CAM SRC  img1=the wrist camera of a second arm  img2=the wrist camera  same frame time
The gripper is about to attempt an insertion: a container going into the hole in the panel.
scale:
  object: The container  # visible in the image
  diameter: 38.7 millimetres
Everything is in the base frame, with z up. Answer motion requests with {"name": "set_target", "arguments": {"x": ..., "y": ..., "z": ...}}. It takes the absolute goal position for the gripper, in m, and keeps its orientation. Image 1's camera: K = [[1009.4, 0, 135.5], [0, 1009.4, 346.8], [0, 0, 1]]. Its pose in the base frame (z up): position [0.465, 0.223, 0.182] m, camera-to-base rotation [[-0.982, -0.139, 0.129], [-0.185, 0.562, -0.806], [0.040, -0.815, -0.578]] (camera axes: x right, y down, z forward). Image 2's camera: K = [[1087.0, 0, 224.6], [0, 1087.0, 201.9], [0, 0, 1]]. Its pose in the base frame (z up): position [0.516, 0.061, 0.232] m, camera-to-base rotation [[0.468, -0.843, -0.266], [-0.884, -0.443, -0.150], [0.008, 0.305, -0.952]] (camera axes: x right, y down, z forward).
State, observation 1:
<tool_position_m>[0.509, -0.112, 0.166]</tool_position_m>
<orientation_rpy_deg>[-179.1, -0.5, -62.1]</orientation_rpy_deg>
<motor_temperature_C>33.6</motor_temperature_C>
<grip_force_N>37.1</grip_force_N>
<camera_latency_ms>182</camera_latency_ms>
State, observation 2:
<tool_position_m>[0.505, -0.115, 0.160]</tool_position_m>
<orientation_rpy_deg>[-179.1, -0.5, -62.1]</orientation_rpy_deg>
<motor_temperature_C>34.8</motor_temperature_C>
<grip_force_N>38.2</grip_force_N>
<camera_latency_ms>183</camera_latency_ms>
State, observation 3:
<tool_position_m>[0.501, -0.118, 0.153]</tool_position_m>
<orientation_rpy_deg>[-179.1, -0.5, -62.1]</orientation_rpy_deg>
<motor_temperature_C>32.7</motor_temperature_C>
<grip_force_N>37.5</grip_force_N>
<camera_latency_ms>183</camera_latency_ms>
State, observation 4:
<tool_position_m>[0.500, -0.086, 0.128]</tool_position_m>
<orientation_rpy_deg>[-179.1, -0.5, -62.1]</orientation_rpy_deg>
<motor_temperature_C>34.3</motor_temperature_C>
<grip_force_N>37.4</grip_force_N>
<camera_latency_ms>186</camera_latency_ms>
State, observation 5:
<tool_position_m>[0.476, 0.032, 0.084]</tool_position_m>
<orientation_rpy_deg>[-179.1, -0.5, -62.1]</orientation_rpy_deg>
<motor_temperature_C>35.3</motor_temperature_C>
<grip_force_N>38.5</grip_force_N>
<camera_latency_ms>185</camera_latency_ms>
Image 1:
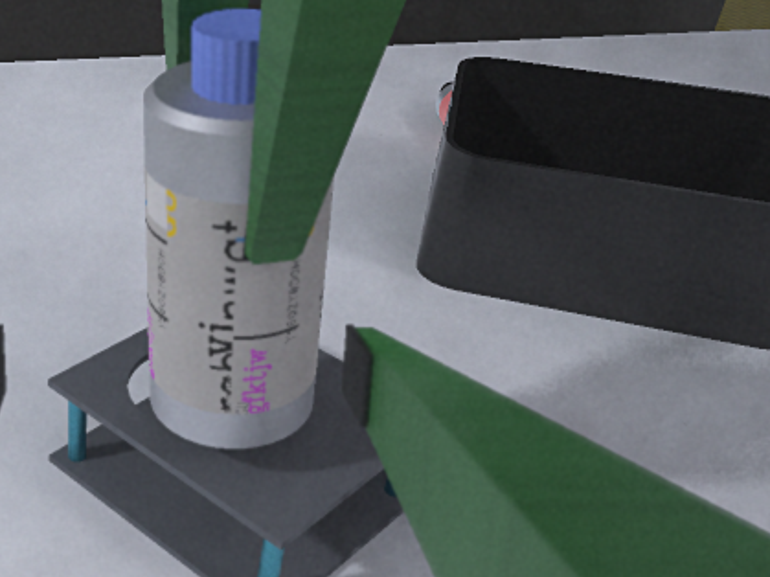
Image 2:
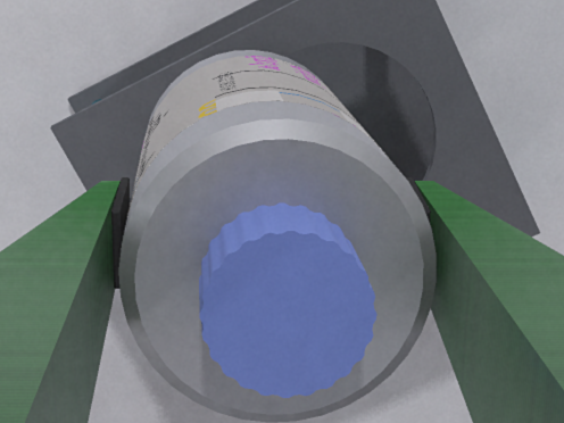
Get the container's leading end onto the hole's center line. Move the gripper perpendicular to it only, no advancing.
{"name": "set_target", "arguments": {"x": 0.484, "y": 0.016, "z": 0.084}}

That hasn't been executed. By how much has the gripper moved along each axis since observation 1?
[-0.033, 0.144, -0.082]

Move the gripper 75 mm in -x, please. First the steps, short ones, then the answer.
Now at [0.476, 0.032, 0.084]
Move by [-0.075, 0.000, 0.000]
x: 0.476 - 0.075 = 0.401
y: 0.032 + 0.000 = 0.032
z: 0.084 + 0.000 = 0.084
So: {"name": "set_target", "arguments": {"x": 0.401, "y": 0.032, "z": 0.084}}
